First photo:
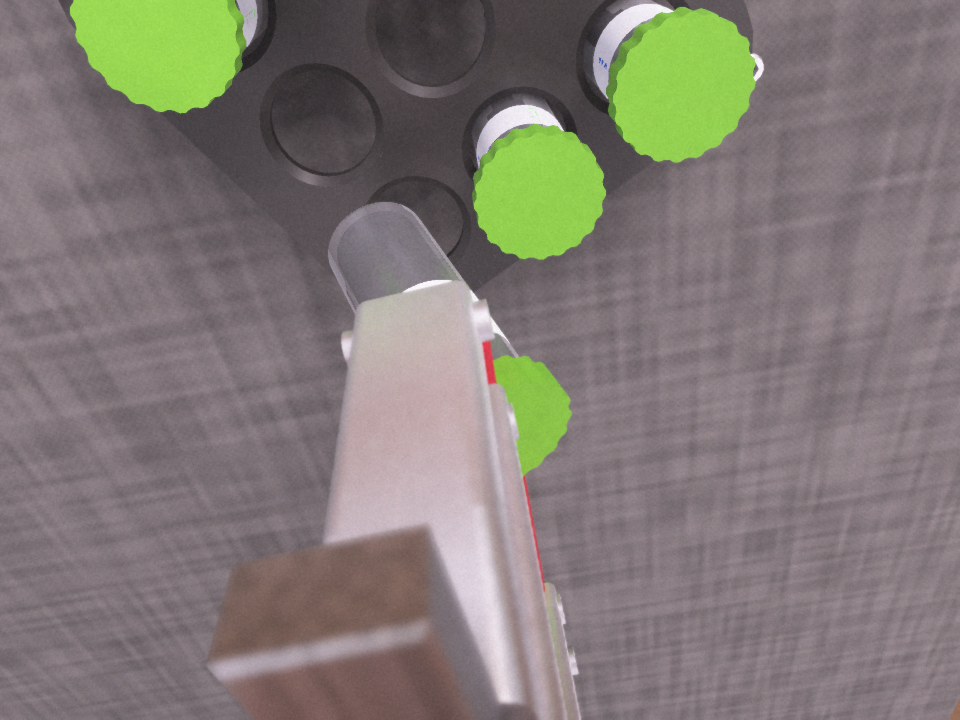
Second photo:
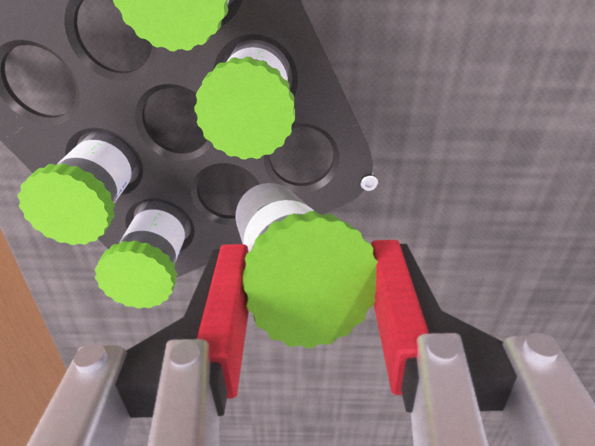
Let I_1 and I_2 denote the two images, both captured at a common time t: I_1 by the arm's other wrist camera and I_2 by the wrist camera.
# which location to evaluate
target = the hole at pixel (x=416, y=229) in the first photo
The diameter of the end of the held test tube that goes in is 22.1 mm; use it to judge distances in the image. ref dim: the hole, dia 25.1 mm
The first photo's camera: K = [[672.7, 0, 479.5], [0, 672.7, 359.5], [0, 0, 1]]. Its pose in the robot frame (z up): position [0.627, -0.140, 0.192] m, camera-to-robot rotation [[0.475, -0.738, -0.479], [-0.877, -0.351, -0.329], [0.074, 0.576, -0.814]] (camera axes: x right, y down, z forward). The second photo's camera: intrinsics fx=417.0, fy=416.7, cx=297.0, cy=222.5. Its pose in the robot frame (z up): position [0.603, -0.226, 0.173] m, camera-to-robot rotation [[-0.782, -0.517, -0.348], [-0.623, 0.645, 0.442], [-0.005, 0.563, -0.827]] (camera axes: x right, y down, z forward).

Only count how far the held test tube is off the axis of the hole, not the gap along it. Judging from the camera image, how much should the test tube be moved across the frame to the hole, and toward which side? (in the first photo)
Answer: 9.3 mm toward the right
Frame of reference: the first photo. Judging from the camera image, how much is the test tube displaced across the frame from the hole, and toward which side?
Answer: 9.3 mm toward the left
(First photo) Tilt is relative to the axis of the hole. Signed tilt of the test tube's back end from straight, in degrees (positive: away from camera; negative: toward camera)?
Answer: +7°
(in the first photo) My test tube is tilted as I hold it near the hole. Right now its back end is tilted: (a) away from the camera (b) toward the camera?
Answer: a
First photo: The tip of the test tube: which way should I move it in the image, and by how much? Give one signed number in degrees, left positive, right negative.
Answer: -22°
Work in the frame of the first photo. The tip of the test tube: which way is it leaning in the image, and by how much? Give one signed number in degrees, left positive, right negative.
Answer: 22°
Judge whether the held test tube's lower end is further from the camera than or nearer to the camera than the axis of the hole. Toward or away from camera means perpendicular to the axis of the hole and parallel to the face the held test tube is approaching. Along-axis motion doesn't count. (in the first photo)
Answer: Nearer
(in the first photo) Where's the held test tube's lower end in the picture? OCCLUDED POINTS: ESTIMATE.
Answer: x=376, y=244
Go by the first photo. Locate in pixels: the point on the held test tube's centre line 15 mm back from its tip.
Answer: x=400, y=283
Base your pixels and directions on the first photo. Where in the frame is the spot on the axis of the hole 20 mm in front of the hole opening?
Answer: x=416, y=264
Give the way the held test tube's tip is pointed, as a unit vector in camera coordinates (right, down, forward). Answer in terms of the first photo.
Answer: [-0.43, -0.64, 0.63]
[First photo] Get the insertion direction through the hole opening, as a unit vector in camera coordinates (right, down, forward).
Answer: [-0.07, -0.58, 0.81]
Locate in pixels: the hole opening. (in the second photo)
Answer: x=301, y=159
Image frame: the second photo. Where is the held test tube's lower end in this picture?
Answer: x=268, y=215
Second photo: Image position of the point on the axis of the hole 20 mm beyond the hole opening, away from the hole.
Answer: x=301, y=185
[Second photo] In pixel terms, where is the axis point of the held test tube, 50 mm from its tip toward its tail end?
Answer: x=302, y=267
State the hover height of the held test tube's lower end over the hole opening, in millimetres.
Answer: 29.1 mm
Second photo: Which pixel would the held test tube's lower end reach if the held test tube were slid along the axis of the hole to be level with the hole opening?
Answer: x=273, y=174
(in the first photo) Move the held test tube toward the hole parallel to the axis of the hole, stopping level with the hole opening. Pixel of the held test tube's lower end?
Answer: x=382, y=194
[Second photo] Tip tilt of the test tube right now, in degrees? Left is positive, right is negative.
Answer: +12°
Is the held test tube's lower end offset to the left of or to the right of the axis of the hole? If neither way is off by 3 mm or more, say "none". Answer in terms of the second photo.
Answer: Left
